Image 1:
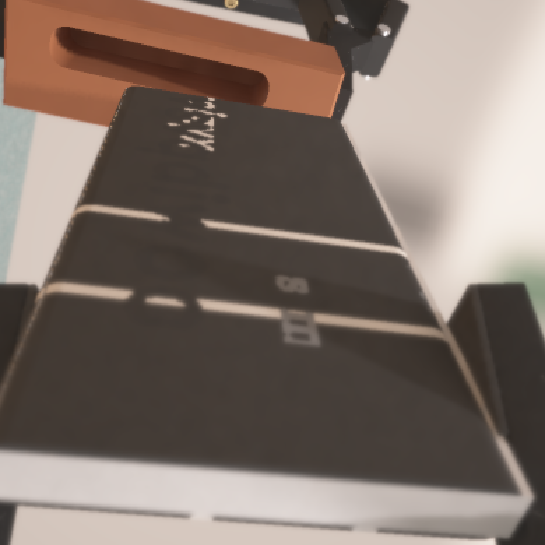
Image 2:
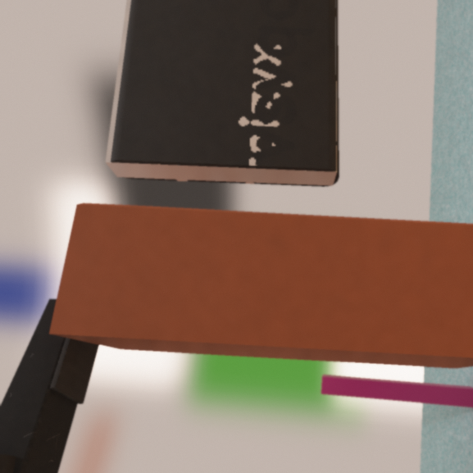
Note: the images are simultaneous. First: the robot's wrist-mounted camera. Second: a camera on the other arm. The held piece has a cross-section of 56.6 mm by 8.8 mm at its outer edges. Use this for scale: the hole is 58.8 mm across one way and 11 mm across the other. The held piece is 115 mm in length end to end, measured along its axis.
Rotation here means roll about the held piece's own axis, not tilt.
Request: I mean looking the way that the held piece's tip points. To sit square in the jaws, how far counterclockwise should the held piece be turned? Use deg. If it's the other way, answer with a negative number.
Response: 10
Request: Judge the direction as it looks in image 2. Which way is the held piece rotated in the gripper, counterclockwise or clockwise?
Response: counterclockwise
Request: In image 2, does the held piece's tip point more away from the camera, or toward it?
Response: toward
